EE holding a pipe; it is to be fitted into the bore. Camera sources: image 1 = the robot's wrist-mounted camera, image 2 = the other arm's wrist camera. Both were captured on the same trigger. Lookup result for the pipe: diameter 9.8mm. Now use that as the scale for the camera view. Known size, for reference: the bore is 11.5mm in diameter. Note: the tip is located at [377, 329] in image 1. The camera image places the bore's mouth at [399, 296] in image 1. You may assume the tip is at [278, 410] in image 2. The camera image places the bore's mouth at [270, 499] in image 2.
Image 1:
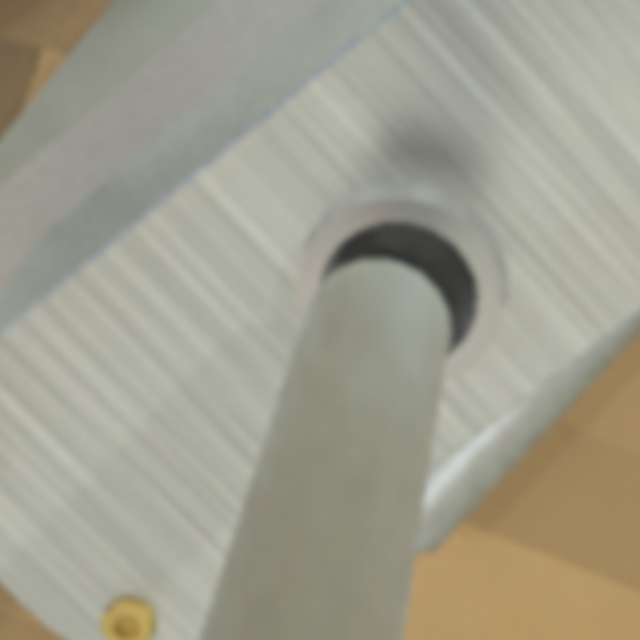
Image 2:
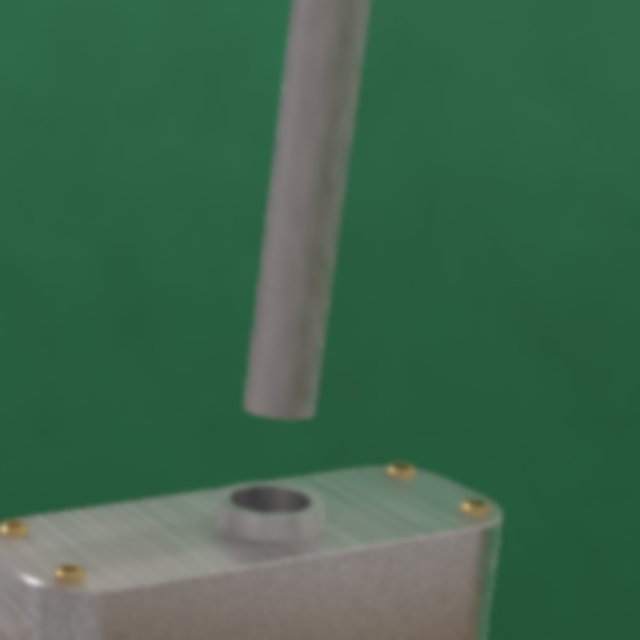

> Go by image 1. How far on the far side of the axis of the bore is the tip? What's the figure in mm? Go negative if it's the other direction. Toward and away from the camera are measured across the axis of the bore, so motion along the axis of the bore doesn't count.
-2

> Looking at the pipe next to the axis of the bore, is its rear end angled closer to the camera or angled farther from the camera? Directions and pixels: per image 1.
closer

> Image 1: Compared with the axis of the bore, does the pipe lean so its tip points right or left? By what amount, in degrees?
1 degree left

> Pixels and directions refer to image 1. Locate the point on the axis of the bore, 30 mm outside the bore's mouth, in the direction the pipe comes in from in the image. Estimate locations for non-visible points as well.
[347, 469]

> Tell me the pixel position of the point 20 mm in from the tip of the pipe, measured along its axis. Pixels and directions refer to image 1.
[353, 431]

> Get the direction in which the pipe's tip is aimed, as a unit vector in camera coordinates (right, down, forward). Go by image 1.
[-0.08, -0.31, 0.95]

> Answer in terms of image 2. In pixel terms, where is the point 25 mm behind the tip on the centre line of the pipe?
[302, 227]

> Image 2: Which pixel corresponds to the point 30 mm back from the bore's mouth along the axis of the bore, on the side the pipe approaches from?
[286, 287]

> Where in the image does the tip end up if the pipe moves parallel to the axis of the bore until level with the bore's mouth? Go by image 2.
[272, 494]

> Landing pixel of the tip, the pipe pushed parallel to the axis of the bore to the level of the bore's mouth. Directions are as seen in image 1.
[397, 266]

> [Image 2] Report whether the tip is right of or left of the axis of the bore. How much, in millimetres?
0 mm

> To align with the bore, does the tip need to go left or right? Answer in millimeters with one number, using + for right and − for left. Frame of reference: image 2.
0
